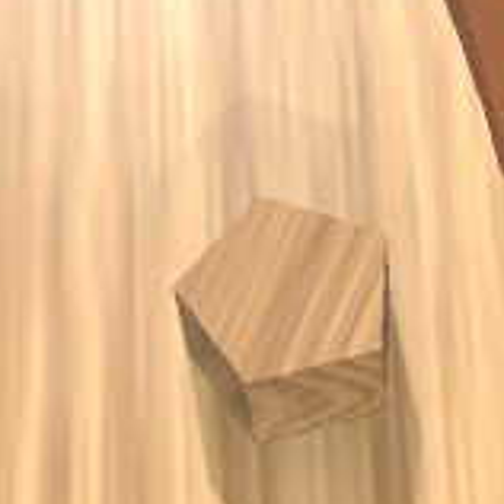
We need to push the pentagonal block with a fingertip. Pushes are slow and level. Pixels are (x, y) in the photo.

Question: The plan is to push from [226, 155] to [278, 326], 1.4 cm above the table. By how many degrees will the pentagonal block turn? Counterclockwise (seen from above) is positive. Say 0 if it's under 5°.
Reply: 0
